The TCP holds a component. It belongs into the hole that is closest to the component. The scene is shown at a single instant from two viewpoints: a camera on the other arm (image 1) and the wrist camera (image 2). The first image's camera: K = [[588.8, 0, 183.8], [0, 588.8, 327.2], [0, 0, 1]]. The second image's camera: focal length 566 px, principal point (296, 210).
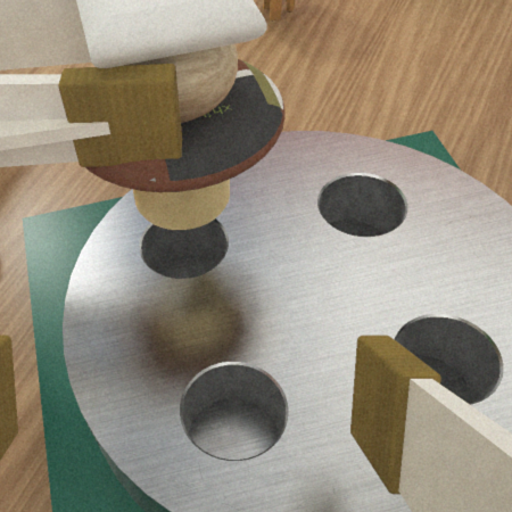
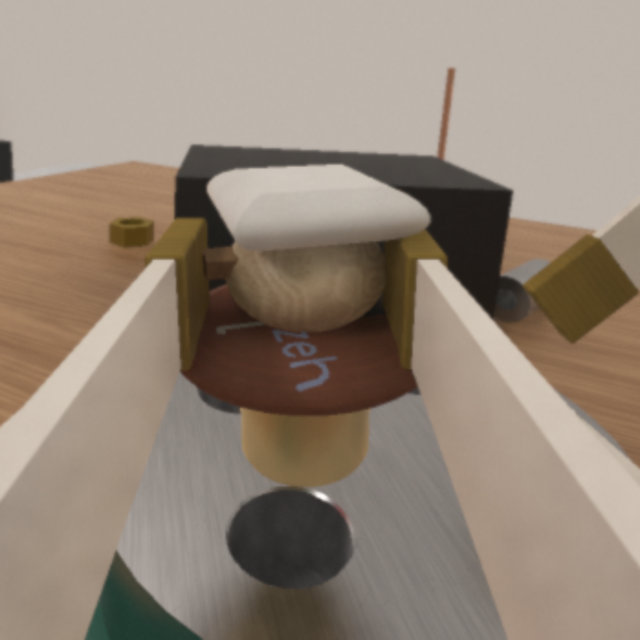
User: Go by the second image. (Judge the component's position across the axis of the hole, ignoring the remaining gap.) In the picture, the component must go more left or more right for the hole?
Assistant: More left
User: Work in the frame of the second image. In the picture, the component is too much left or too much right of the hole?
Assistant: Too much right
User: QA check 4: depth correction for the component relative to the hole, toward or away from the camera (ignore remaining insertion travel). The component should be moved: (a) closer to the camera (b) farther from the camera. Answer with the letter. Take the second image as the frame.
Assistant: a
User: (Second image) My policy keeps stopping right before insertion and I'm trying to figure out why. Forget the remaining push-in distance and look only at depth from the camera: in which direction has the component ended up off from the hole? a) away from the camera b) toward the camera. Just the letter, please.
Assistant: a
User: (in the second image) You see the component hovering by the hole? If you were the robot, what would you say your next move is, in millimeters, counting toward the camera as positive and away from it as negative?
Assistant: +1.5 mm
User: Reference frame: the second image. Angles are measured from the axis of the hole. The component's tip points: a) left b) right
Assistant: b
